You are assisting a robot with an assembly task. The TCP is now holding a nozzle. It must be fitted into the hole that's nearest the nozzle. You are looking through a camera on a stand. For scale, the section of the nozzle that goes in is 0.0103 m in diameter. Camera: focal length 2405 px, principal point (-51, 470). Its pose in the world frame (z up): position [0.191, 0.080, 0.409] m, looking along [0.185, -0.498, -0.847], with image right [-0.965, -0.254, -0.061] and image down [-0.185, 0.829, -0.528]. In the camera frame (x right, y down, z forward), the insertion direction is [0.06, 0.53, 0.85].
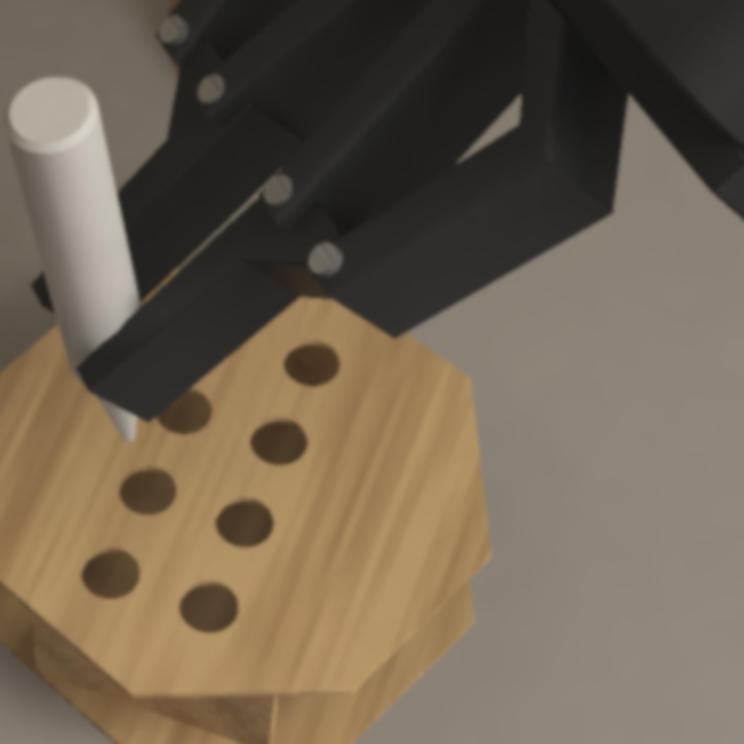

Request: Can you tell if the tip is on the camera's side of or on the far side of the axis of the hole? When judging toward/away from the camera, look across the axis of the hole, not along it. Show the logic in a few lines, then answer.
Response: Tip at (128, 436), hole at (110, 573)
Gap along the axis ≈ 44.1 mm
Pushed straight in, it lands at (128, 567)
Its miss has a component of 6.0 px away from the camera
Scale that way ≈ 4.78 px/mm
Offset = 6.0 / 4.78 = 1.3 mm
=> Far side
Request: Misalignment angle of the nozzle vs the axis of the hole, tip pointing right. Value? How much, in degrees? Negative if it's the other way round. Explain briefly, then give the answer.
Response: Tip at (128, 436)
50 mm back along its center line: (88, 271)
If it were straight, that would be at (129, 255)
The difference has a component of 40.8 px left
At about 6.73 px/mm, that's 40.8 / 6.73 = 6.1 mm
Its rear end leans asin(6.1 / 50) = 7° that way, so its tip points right
=> +7
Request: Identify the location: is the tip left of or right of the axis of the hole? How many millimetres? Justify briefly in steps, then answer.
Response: Tip at (128, 436), hole at (110, 573)
Gap along the axis ≈ 44.1 mm
Pushed straight in, it lands at (128, 567)
Its miss has a component of 17.6 px right
Scale that way ≈ 5.51 px/mm
Offset = 17.6 / 5.51 = 3.2 mm
=> Right, 3.2 mm
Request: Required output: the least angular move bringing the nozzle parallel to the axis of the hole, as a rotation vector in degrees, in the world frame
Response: [4, -6, 0]
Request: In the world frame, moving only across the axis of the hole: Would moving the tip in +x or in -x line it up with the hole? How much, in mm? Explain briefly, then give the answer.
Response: Move right ≈ -3.2 mm, along [-0.98, -0.22, 0.00]
Move away from the camera ≈ -1.3 mm, along [0.22, -0.98, 0.00]
x: -3.2 × -0.98 + -1.3 × 0.22 = 2.8 mm
=> +x, 2.8 mm
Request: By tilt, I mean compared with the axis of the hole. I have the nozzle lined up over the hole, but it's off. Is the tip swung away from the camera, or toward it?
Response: Away from the camera.
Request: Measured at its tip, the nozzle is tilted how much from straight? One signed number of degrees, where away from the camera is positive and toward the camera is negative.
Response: +3°
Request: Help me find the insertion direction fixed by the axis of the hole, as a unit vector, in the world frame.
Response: [0.00, 0.00, -1.00]
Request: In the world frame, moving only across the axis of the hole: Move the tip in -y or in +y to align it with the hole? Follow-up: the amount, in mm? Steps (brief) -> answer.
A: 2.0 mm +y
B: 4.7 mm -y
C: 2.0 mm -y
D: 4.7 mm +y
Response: Move right ≈ -3.2 mm, along [-0.98, -0.22, 0.00]
Move away from the camera ≈ -1.3 mm, along [0.22, -0.98, 0.00]
y: -3.2 × -0.22 + -1.3 × -0.98 = 2.0 mm
=> A
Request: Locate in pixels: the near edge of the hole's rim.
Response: (110, 599)
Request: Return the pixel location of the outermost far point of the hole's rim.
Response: (110, 547)
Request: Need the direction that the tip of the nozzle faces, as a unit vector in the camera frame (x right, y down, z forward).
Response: [0.18, 0.48, 0.86]
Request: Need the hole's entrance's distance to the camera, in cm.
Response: 43.9 cm
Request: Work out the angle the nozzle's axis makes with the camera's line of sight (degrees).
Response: 30°
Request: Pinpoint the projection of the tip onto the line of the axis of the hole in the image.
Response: (109, 443)
